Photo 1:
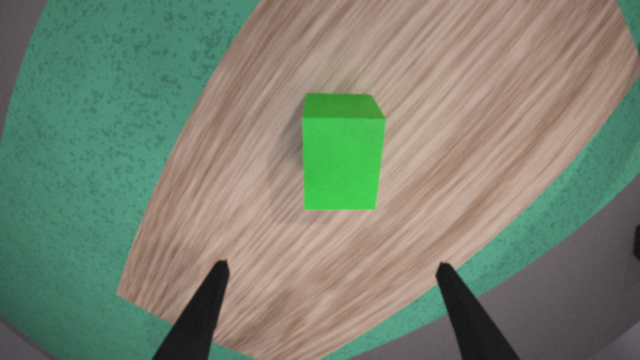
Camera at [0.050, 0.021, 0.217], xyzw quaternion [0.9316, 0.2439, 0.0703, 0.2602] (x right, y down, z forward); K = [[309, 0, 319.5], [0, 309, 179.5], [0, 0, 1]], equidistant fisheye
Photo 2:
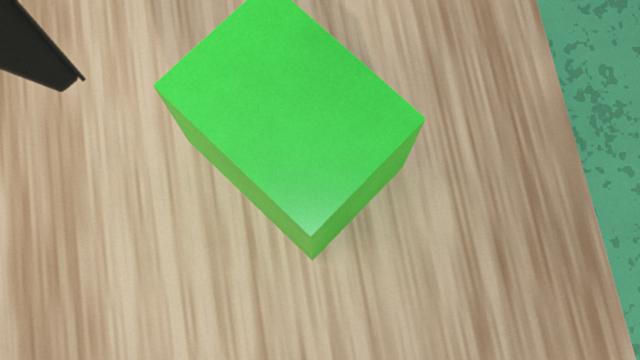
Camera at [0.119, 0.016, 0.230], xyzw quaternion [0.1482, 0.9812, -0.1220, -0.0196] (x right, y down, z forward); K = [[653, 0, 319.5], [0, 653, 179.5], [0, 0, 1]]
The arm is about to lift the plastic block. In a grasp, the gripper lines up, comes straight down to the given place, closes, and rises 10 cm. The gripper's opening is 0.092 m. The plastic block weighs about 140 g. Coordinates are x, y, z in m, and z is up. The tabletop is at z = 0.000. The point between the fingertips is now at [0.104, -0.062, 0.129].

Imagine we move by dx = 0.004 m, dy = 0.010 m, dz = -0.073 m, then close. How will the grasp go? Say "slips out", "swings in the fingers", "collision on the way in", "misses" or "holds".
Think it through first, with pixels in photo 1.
Open fingertips: [268, 168] and [417, 172]
Their height above the table: 0.056 m
Way in: clear.
Between the pads: nothing. They close 0.002 m short of it.
Answer: misses

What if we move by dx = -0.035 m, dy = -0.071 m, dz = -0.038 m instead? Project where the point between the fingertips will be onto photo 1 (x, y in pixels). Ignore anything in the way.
[226, 270]

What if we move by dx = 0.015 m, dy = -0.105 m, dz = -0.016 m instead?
[274, 345]

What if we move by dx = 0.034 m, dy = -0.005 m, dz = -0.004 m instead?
[389, 291]
